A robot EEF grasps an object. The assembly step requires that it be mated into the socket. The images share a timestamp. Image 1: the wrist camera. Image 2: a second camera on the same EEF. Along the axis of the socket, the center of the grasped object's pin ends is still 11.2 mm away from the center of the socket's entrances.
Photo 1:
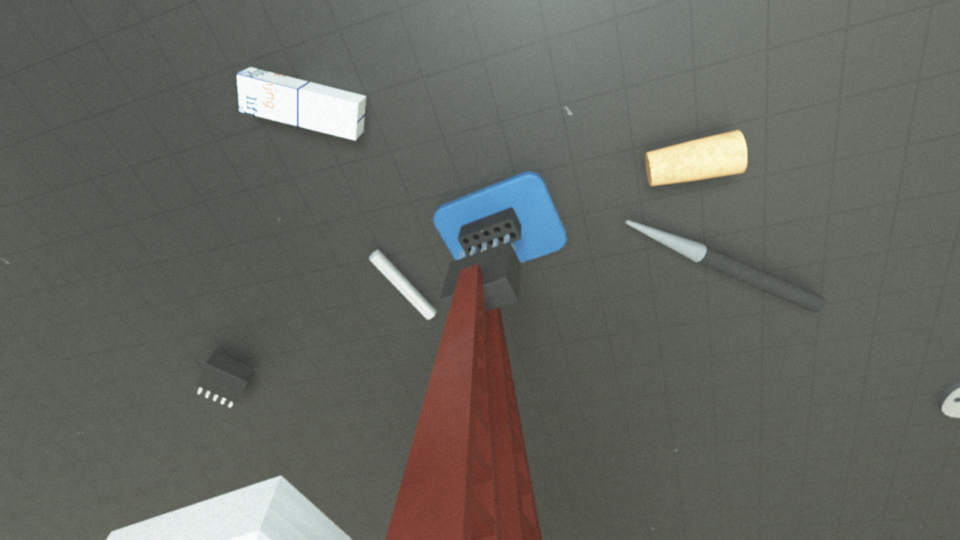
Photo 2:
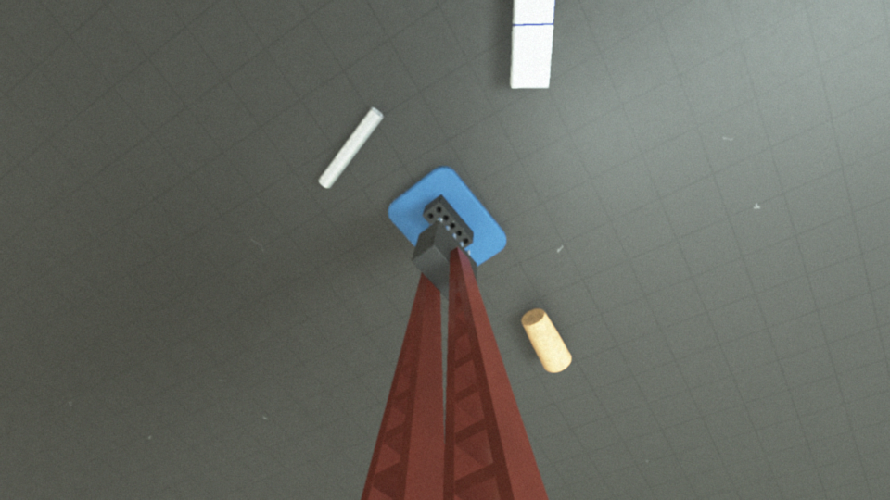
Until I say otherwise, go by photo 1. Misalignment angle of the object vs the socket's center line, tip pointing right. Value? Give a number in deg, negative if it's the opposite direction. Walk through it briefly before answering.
Tip at (487, 249)
10 mm back along its center line: (485, 262)
If it were straight, that would be at (485, 262)
The difference has a component of 0.0 px right
At about 2.5 px/mm, that's 0.0 / 2.5 = 0.0 mm
Its back end leans asin(0.0 / 10) = 0° that way
Answer: 0
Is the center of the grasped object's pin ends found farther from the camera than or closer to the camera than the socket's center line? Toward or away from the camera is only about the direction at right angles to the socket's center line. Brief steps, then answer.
Photo 1: tip at (487, 249), socket at (488, 238)
Photo 2: tip at (449, 238), socket at (448, 228)
Let g be the gap along the axis, d the offset away from photo 1's camera, and s the offset to the right in photo 1
s ≈ 0.1 mm
In photo 1 it looks 4.5 mm out along the axis: 0.52 g + 0.85 d = 4.5
In photo 2 it looks 1.5 mm across the axis (right is positive): -0.97 d + 0.24 s = 1.5
Solving: g = 11.1 mm, d = -1.5 mm
Answer: Closer
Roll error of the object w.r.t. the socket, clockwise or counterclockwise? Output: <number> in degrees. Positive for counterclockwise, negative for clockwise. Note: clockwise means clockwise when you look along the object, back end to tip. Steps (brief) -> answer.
Across its tip, its midline runs from (463, 257) to (511, 240)
Matched to the socket, that would run from (463, 257) to (511, 240)
So it's rolled about 0°
Answer: 0
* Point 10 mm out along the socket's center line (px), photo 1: (486, 250)
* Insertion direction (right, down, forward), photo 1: [0.10, -0.57, 0.82]
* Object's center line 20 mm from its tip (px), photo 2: (446, 259)
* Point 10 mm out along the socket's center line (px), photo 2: (446, 237)
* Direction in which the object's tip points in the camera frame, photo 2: [0.07, -0.45, 0.89]
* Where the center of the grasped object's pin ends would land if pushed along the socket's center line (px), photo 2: (451, 228)
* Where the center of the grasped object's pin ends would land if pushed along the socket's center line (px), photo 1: (489, 235)
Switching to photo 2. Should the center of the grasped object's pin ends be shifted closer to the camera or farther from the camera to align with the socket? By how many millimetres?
0.2 mm farther
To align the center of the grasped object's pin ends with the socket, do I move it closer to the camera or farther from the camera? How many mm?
0.2 mm farther
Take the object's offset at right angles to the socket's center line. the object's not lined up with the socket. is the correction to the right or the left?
to the left
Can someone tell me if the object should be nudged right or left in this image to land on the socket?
It should be nudged left.
